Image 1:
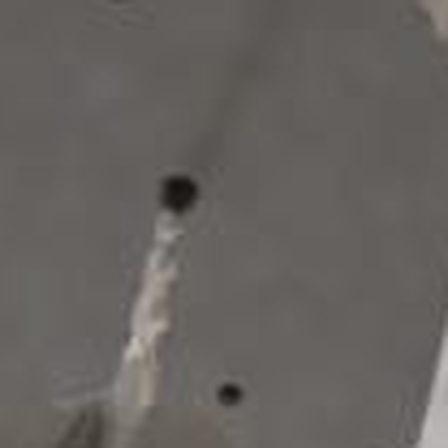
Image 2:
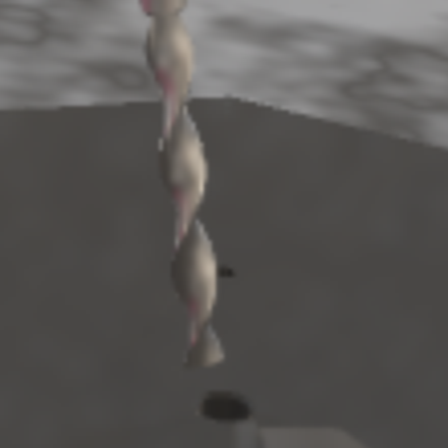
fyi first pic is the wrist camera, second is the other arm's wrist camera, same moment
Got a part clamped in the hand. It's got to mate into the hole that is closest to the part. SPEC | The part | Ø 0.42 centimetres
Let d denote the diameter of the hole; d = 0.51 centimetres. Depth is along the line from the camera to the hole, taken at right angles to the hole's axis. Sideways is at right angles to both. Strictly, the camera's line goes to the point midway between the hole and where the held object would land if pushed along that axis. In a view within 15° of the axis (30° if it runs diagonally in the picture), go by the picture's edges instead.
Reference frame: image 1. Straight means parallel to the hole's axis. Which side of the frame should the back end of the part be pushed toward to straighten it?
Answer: Left
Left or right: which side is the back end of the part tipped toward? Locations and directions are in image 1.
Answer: Right
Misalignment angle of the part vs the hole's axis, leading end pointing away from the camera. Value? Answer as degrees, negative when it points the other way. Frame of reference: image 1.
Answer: -10.5
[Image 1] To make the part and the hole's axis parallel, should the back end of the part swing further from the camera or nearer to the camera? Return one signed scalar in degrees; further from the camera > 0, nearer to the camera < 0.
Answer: -10.5
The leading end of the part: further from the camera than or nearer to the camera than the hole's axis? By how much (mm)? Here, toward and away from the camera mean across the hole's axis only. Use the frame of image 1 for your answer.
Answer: 2.5 mm further
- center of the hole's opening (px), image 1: (179, 195)
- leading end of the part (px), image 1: (174, 223)
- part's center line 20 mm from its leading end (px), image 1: (155, 302)
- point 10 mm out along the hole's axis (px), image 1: (170, 216)
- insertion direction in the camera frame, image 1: [-0.04, -0.35, 0.93]
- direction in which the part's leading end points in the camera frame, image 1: [-0.03, -0.53, 0.85]
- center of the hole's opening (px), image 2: (225, 406)
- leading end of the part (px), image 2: (203, 361)
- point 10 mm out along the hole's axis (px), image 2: (236, 311)
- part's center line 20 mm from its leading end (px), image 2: (181, 161)
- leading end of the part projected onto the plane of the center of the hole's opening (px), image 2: (199, 400)
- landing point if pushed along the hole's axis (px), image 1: (177, 214)
